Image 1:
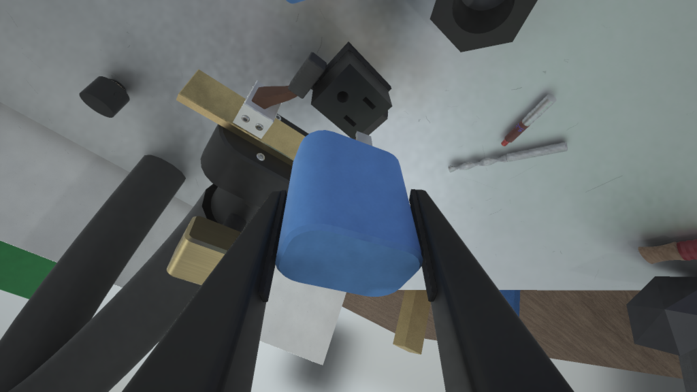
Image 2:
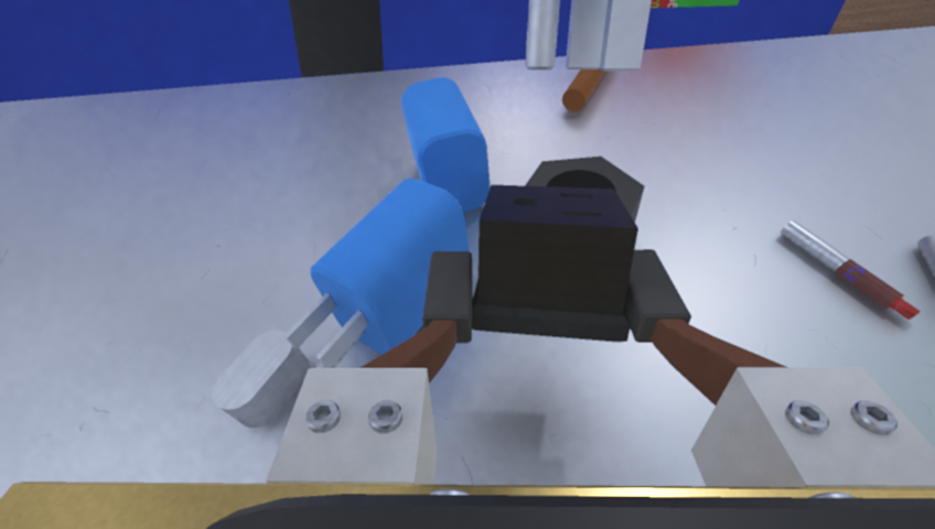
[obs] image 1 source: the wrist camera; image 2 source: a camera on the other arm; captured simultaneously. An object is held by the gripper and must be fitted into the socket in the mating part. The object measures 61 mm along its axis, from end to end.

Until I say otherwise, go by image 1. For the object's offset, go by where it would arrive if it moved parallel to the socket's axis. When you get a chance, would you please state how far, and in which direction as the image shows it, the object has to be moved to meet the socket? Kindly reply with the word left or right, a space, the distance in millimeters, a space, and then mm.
right 3.6 mm
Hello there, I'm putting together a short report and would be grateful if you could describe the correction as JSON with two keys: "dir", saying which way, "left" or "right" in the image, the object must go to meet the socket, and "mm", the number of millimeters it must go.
{"dir": "right", "mm": 3.6}
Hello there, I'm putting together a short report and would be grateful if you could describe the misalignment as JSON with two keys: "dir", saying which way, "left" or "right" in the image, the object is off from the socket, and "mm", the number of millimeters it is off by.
{"dir": "left", "mm": 3.6}
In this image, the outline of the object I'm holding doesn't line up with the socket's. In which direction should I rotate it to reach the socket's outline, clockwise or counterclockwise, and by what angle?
Clockwise, 21°.
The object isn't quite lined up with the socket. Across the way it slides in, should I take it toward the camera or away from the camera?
toward
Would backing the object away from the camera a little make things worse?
Yes
